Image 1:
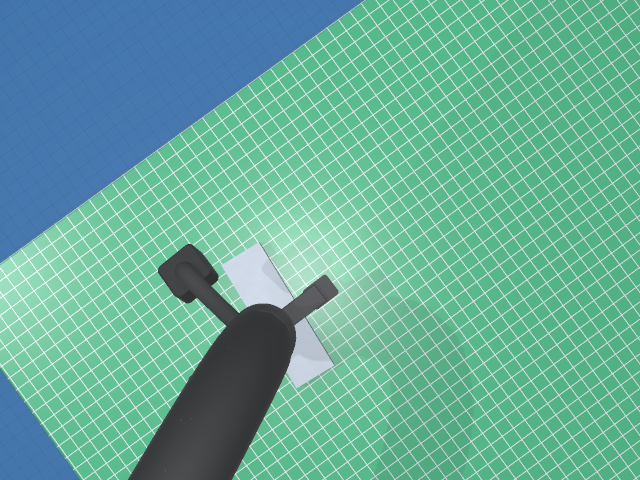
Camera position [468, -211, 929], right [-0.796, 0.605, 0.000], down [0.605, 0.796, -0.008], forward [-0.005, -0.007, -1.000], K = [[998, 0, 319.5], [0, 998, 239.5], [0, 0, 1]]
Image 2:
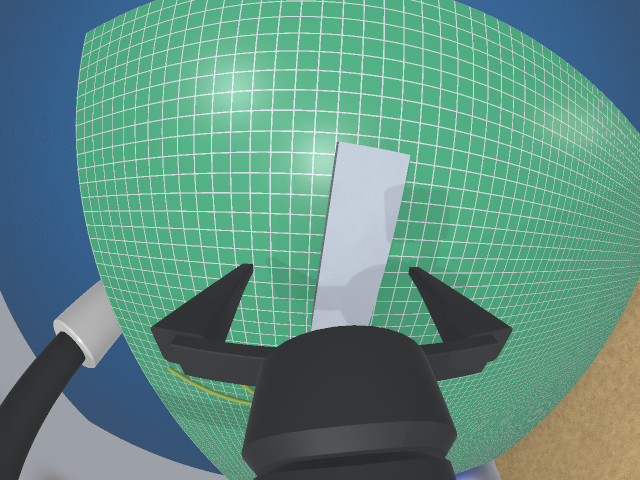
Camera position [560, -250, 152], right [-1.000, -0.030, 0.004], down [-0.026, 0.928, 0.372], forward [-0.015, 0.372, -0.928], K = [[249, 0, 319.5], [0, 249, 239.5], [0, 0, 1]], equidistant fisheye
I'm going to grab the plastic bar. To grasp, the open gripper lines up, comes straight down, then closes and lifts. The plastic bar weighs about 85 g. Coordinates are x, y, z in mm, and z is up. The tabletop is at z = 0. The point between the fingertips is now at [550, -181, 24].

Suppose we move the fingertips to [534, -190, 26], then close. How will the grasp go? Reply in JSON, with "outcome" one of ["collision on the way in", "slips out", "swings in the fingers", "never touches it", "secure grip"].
{"outcome": "never touches it"}

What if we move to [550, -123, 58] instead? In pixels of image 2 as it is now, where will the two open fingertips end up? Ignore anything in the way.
[253, 373] and [403, 374]

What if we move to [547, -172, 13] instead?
[263, 270] and [405, 273]
